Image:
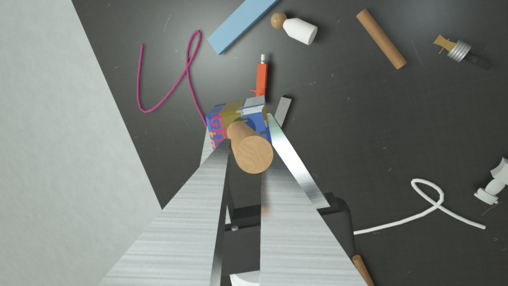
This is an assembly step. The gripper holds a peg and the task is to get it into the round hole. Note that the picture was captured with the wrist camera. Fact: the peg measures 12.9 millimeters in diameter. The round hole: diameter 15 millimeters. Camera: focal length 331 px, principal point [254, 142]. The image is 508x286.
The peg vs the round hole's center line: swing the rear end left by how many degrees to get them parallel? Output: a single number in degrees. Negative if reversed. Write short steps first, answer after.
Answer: Tip at [238, 132]
50 mm back along its center line: [246, 143]
If it were straight, that would be at [229, 159]
The difference has a component of 16.6 px right
At about 2.36 px/mm, that's 16.6 / 2.36 = 7.0 mm
Its rear end leans asin(7.0 / 50) = 8° that way, so its tip points left
=> 8

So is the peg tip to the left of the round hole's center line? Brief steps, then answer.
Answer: Tip at [238, 132], round hole at [243, 128]
Gap along the axis ≈ 12.3 mm
Pushed straight in, it lands at [239, 127]
Its miss has a component of 3.5 px left
Scale that way ≈ 1.65 px/mm
Offset = 3.5 / 1.65 = 2.1 mm
=> yes

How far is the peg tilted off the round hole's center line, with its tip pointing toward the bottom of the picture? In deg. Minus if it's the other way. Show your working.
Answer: Tip at [238, 132]
50 mm back along its center line: [246, 143]
If it were straight, that would be at [229, 159]
The difference has a component of 14.7 px toward the top of the picture
At about 2.27 px/mm, that's 14.7 / 2.27 = 6.5 mm
Its rear end leans asin(6.5 / 50) = 7° that way, so its tip points toward the bottom of the picture
=> 7

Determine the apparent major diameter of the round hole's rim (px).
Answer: 25 px

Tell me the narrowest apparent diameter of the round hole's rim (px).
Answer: 24 px

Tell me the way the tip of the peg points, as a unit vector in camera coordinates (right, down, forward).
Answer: [-0.12, -0.13, 0.99]

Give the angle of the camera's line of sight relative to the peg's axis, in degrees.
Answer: 7 degrees

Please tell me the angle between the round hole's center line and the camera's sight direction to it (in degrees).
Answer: 13 degrees

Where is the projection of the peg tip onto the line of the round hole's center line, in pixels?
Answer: [242, 133]
